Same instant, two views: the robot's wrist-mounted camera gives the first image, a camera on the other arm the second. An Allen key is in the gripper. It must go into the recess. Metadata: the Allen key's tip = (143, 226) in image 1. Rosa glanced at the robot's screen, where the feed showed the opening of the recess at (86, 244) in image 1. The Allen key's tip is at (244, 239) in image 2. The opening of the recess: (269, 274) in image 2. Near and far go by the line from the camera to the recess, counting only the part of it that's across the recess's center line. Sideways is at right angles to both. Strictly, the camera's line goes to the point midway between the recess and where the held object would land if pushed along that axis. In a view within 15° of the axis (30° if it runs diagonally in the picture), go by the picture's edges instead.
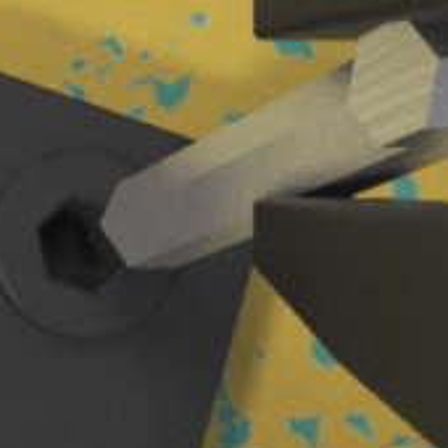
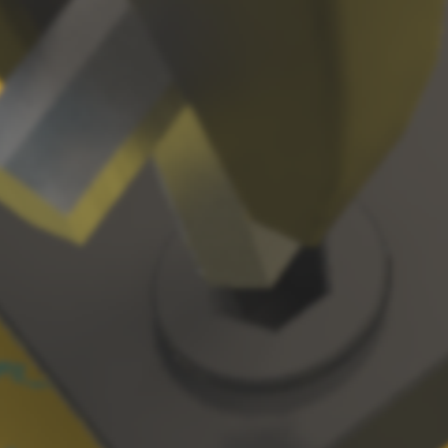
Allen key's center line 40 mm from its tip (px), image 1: (425, 96)
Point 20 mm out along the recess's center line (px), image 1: (182, 231)
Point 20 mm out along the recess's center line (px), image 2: (212, 157)
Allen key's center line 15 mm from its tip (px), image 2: (220, 170)
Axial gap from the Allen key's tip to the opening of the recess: 9.7 mm
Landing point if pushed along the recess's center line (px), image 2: (270, 293)
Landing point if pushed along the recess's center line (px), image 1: (98, 233)
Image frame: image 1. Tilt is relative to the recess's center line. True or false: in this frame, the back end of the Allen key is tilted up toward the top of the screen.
True
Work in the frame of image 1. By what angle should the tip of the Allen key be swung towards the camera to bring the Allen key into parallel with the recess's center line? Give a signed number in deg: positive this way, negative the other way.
-5
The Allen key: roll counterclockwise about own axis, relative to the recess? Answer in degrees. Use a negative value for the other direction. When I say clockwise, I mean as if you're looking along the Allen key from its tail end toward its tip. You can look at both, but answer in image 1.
19
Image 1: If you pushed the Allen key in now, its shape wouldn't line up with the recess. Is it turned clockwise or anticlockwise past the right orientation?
It's turned anticlockwise past it.
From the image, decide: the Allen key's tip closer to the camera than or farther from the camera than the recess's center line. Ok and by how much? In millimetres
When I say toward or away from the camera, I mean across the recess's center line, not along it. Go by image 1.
Farther, 1.5 mm
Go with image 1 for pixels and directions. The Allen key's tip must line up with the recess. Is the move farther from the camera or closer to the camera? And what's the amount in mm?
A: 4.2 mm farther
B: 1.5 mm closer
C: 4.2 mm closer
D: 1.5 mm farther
B
